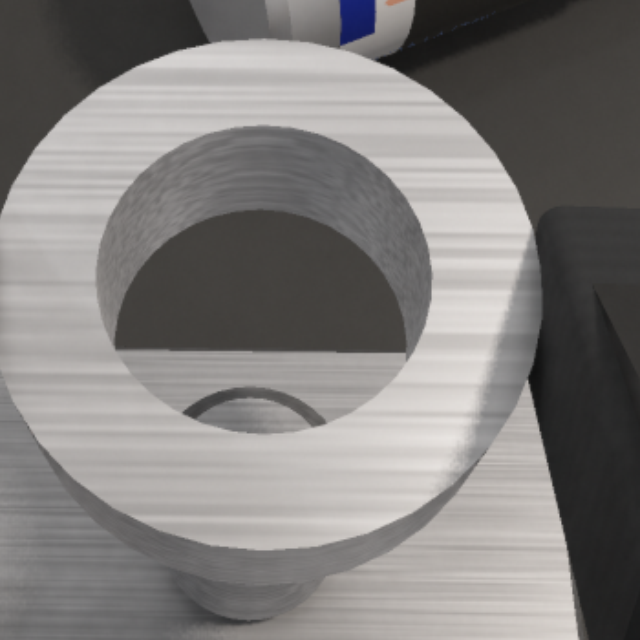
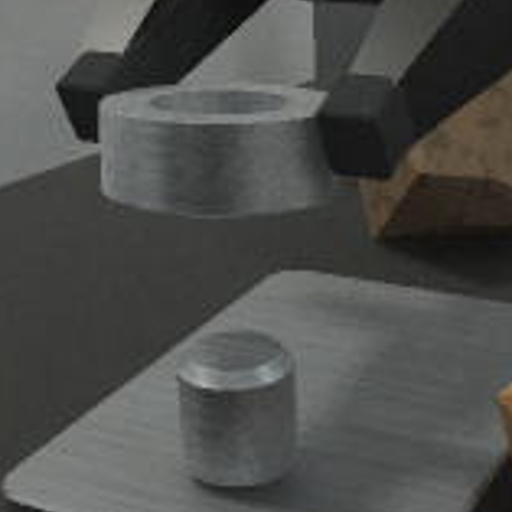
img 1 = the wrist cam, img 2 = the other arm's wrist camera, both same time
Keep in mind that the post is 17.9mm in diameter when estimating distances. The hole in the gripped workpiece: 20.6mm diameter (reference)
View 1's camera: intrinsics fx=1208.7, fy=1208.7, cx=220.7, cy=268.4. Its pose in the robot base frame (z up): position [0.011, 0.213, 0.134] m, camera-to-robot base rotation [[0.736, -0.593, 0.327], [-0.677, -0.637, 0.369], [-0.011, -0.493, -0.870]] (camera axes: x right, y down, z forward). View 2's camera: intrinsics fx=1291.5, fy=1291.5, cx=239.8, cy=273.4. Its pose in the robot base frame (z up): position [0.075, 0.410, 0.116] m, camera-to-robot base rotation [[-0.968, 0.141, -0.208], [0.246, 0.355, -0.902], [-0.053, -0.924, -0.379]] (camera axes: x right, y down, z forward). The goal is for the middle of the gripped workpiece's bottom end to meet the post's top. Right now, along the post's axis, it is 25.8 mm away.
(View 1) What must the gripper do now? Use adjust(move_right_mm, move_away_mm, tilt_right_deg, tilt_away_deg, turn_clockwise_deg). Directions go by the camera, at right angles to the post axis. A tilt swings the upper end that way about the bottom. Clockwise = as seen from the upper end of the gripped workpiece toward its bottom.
adjust(-0.4, -0.2, 0, 6, 0)
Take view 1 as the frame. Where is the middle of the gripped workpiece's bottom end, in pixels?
(260, 340)
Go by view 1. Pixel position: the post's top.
(250, 469)
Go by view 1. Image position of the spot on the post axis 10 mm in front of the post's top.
(251, 427)
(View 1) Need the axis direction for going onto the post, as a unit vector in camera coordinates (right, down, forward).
[0.01, 0.49, 0.87]
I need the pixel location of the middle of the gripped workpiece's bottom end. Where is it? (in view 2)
(221, 187)
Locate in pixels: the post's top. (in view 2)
(234, 350)
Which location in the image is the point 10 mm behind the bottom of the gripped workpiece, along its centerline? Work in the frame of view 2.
(220, 117)
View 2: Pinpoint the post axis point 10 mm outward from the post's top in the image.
(230, 289)
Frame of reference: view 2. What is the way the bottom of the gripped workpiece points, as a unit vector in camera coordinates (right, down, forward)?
[0.00, 0.96, 0.29]
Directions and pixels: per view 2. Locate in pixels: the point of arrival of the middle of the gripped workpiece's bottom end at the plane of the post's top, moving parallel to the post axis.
(231, 350)
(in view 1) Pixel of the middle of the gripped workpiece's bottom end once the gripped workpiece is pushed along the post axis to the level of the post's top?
(255, 468)
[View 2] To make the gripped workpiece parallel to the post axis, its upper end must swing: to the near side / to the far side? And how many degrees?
Near side, 5°
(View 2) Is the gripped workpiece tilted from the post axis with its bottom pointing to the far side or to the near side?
Near side
